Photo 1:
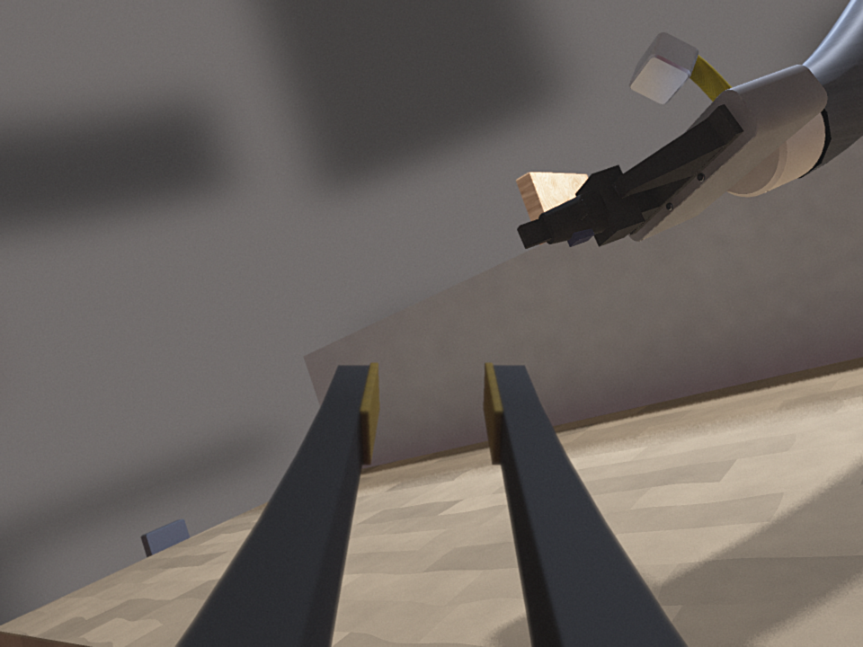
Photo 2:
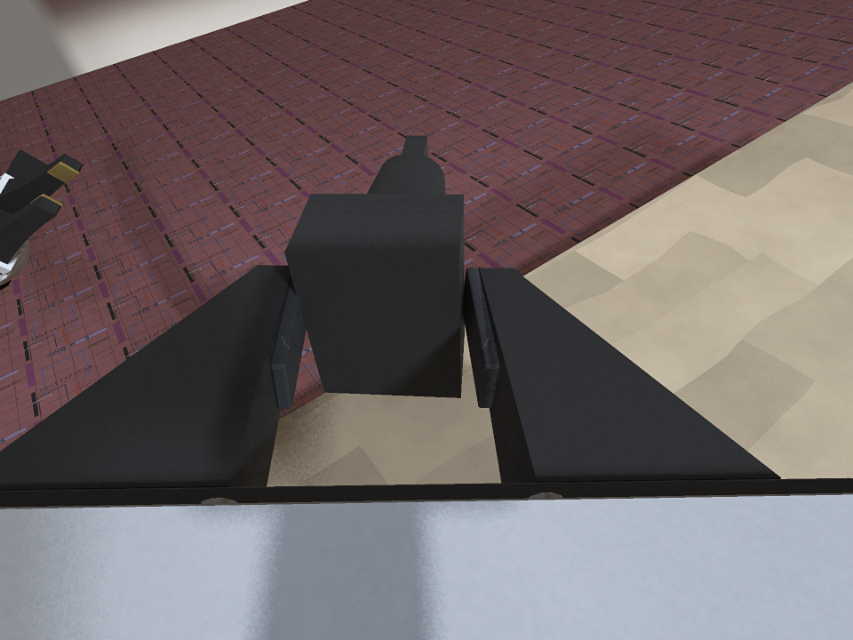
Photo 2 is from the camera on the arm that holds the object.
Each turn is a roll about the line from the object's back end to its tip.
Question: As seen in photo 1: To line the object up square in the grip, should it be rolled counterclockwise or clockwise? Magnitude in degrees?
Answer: 6° counterclockwise

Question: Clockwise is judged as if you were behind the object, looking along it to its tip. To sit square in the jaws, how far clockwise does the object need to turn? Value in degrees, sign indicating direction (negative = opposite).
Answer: 6
